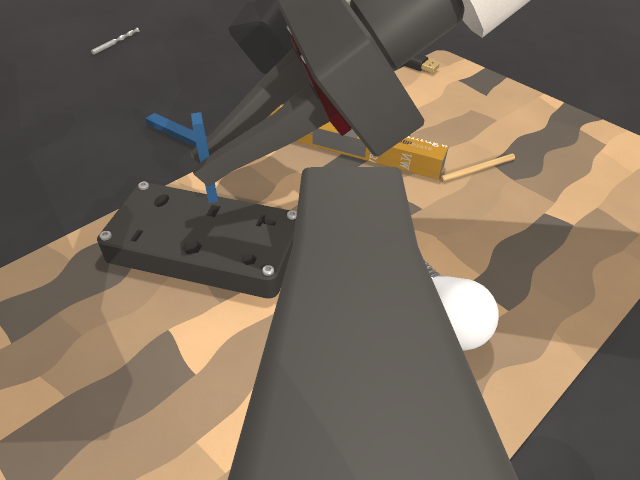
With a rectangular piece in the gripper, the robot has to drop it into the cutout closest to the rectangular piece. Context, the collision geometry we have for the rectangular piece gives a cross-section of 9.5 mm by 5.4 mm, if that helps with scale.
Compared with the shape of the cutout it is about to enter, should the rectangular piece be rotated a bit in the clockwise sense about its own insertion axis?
Yes

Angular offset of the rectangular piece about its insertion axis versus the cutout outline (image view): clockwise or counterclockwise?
counterclockwise

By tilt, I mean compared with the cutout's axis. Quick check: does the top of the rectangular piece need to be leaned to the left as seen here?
No.

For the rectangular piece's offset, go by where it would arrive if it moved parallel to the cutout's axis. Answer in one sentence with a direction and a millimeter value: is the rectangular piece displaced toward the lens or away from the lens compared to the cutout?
It is displaced 3.2 mm toward the lens.

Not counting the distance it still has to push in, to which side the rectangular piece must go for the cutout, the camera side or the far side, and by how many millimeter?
To the far side, 3.2 mm.

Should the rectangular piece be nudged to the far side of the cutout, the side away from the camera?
Yes

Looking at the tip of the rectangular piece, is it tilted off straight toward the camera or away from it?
Away
